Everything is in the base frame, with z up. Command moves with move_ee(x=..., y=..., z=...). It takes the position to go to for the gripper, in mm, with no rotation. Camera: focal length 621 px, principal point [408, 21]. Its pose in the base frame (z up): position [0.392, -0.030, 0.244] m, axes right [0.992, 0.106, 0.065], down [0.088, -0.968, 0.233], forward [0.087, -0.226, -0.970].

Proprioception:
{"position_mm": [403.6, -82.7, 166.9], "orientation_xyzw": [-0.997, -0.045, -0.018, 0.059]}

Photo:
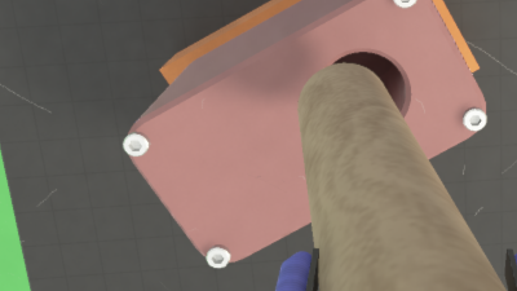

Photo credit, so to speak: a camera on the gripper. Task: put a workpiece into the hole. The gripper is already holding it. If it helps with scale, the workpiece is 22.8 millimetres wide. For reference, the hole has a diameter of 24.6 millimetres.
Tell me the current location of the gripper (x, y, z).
[403.6, -82.7, 166.9]
